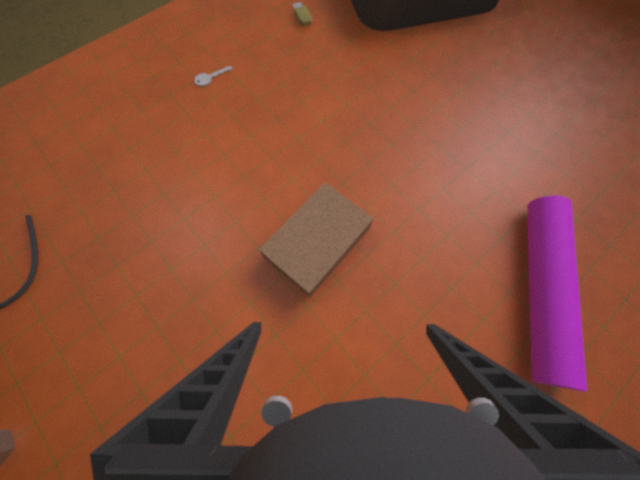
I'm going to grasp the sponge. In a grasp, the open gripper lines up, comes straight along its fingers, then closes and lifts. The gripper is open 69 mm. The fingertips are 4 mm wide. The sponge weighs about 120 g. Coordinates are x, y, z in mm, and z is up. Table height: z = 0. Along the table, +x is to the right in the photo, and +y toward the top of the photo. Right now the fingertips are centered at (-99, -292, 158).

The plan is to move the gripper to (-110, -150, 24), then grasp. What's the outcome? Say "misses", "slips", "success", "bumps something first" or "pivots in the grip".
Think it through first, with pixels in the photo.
Open fingertips: (284, 189) and (353, 189)
Their height above the table: 24 mm
Way in: clear.
The fingers overlap it by 4 mm from their tips.
They meet a corner or a slope.
That's too steep for friction to hold.
Answer: slips
